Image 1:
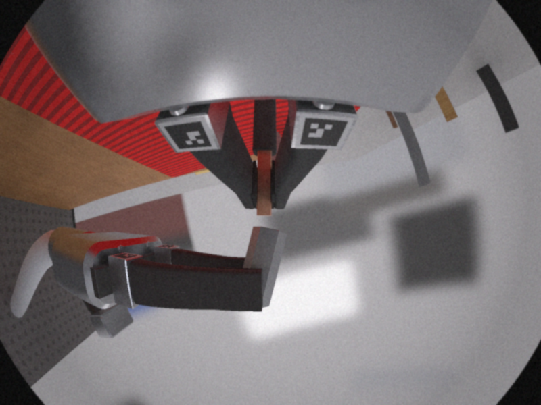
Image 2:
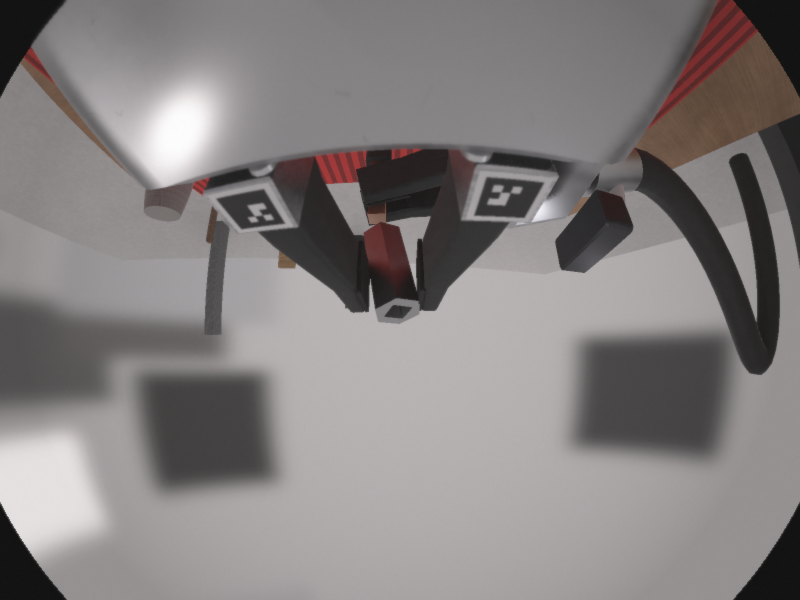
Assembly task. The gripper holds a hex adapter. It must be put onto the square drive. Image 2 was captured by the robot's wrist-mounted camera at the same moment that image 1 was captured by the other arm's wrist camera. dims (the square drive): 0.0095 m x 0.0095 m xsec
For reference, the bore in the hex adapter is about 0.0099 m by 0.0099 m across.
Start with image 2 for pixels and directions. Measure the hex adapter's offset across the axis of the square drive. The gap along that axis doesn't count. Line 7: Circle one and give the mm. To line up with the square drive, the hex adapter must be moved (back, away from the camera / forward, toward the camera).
Forward, toward the camera, 3.4 mm
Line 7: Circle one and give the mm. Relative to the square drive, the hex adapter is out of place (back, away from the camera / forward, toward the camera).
Back, away from the camera, 3.4 mm
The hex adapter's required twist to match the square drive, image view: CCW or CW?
CCW
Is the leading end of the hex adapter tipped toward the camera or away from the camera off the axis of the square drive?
Away
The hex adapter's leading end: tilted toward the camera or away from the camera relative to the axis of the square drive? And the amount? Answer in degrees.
Away, 14.1°
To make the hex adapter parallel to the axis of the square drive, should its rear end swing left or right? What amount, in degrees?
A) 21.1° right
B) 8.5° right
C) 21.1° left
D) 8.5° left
D
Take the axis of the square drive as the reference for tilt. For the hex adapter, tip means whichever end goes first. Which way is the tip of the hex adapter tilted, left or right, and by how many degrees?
Left, 8.5 degrees
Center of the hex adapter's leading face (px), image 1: (269, 230)
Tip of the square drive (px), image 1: (264, 215)
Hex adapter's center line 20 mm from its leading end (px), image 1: (262, 260)
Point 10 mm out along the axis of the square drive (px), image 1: (264, 230)
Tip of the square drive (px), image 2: (376, 218)
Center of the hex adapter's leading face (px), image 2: (382, 236)
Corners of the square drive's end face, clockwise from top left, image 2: (367, 214), (384, 213), (385, 223), (369, 224)
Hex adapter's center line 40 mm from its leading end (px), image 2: (394, 295)
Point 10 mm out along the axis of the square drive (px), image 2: (376, 233)
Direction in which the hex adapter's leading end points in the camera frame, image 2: [-0.18, -0.82, 0.54]
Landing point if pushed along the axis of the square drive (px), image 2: (382, 222)
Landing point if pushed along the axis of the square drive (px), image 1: (269, 215)
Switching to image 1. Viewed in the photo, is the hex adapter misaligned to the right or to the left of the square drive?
Right
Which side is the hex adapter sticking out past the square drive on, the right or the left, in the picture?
right
